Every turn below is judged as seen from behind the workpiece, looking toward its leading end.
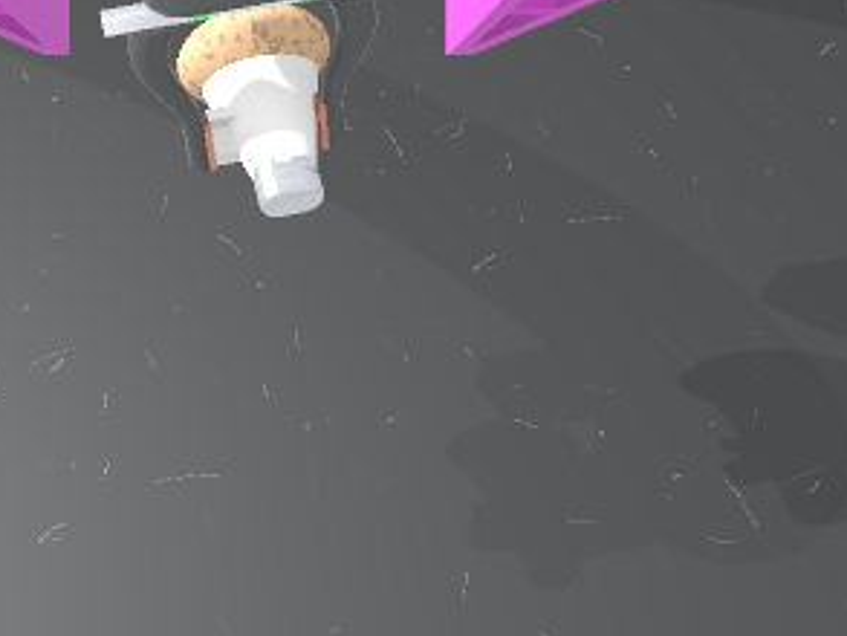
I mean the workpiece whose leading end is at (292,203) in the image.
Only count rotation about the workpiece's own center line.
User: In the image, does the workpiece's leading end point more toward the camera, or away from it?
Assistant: toward
